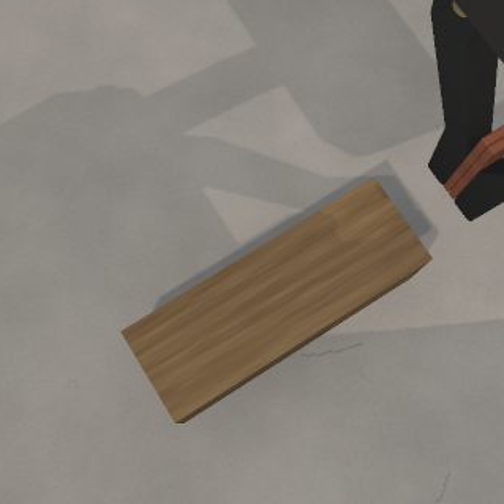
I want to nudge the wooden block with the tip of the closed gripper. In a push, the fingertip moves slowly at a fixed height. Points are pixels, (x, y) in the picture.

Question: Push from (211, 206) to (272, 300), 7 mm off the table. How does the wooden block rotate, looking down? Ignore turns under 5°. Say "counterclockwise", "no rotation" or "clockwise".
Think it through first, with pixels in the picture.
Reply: In the picture, it goes mostly down.
The center of mass is at (277, 302).
The push's line passes through the center of mass.
Pushing down, through the center of mass, slides it with almost no turn.
Answer: no rotation
